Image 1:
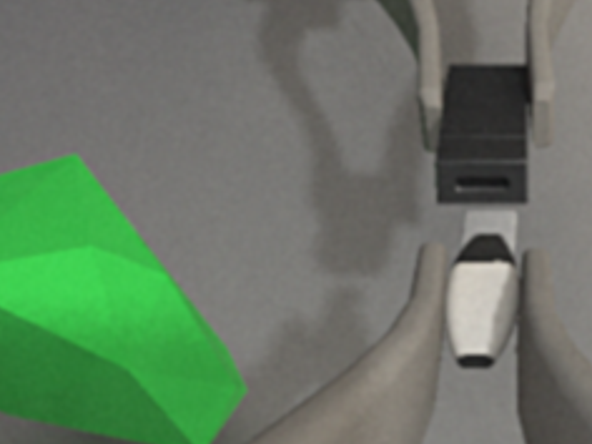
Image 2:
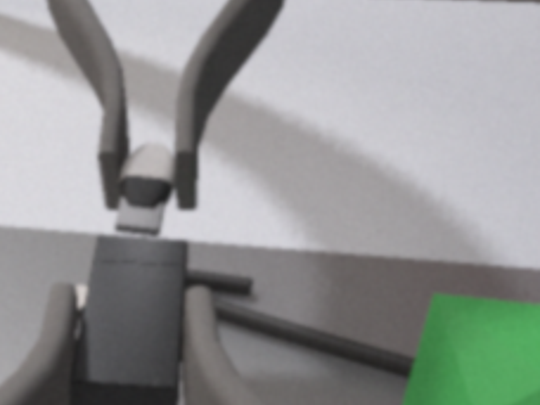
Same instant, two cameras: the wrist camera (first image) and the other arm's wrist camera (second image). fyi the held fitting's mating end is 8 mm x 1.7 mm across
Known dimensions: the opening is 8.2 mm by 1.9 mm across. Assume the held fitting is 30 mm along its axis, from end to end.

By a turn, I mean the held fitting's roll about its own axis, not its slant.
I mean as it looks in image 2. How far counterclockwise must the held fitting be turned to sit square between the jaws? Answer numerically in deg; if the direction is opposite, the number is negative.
7.1
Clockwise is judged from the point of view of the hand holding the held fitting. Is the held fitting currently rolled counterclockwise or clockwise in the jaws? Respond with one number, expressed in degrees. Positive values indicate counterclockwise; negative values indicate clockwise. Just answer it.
7.1
